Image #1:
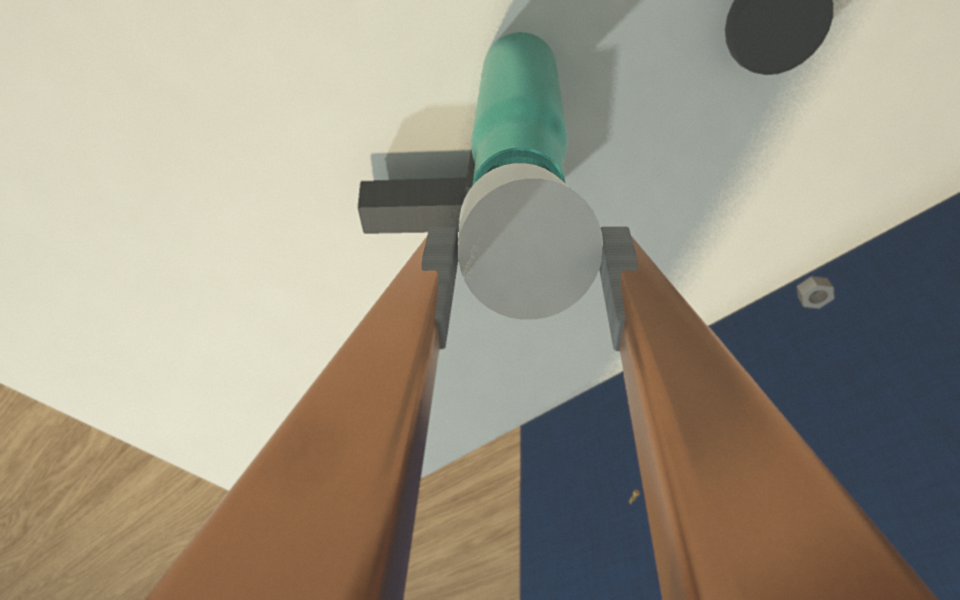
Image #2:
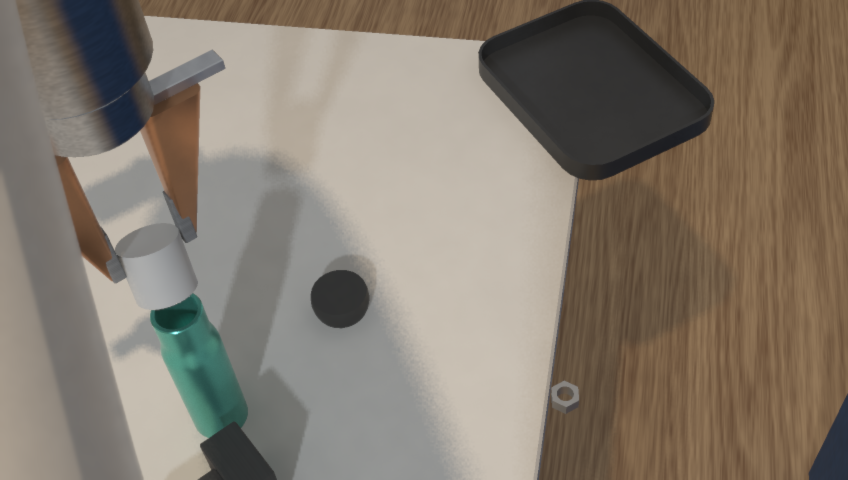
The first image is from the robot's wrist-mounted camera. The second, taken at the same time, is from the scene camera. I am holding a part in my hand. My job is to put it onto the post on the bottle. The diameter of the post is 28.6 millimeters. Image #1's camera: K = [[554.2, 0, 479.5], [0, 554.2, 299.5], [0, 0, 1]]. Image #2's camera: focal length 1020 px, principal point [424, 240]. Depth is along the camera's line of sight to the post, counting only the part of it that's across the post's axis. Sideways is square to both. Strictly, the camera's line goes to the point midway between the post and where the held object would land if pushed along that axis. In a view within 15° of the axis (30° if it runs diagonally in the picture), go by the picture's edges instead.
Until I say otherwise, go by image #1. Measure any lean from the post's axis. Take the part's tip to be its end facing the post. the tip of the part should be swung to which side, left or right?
right

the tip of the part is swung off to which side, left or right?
left

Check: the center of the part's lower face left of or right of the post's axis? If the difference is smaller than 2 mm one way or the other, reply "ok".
ok

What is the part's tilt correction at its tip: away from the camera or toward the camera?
The tip needs 21° toward the camera.

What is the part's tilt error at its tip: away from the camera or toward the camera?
The tip is off by 21° away from the camera.

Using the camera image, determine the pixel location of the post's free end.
[518, 192]

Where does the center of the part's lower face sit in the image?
[518, 223]

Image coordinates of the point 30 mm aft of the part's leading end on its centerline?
[529, 250]

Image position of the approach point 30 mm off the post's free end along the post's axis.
[518, 248]

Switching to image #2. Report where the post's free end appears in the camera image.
[176, 311]

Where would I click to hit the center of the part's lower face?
[167, 291]

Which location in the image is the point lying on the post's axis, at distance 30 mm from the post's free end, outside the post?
[161, 277]

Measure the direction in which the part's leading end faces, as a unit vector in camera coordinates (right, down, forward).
[0.20, 0.84, 0.50]

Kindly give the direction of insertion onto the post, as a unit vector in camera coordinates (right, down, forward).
[0.07, 0.63, 0.77]

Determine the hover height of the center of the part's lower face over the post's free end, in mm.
17.9 mm

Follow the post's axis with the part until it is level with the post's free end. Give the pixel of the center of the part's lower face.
[175, 311]

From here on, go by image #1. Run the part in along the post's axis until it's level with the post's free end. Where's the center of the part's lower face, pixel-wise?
[518, 191]

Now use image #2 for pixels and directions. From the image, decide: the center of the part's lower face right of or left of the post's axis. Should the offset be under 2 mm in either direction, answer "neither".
neither
